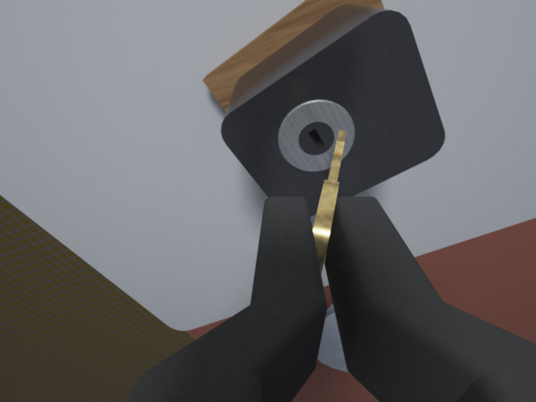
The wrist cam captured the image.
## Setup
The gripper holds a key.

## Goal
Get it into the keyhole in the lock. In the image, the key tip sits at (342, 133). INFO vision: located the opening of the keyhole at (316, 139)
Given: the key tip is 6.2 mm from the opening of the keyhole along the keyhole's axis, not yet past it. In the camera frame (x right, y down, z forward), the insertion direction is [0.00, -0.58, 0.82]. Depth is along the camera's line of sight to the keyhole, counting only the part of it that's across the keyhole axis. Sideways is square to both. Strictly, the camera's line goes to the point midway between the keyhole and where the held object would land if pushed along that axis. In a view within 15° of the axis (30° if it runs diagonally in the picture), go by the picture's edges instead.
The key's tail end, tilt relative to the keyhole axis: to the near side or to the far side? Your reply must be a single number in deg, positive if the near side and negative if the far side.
-4

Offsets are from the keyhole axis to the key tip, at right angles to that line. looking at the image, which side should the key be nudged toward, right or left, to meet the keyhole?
left

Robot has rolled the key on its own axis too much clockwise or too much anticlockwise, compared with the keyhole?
clockwise

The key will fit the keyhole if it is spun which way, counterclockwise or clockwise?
counterclockwise

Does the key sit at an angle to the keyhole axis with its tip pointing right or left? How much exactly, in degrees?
Right, 21 degrees

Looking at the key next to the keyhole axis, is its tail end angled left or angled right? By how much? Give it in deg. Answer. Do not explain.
Left, 21 degrees

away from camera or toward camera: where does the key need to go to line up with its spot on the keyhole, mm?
away from camera, 0.8 mm
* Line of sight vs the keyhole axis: 25 degrees
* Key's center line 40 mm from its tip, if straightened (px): (379, 201)
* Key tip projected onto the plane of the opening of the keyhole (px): (338, 126)
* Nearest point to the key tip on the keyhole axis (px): (318, 146)
